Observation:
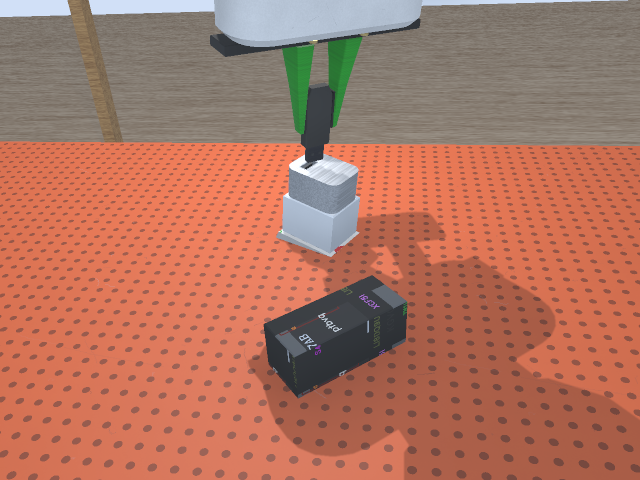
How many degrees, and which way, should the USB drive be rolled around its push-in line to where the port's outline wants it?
23° counterclockwise.

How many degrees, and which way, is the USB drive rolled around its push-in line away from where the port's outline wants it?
23° clockwise.

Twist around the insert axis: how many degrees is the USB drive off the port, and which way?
23°, clockwise

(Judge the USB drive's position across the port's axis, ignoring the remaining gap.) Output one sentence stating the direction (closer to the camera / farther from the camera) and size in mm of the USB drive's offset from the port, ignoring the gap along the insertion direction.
The USB drive is 2 mm closer to the camera.

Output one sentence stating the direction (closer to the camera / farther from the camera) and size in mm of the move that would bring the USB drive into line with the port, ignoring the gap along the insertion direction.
Move it 2 mm farther from the camera.

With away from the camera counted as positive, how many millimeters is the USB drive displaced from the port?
-2 mm

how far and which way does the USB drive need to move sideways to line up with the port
3 mm left
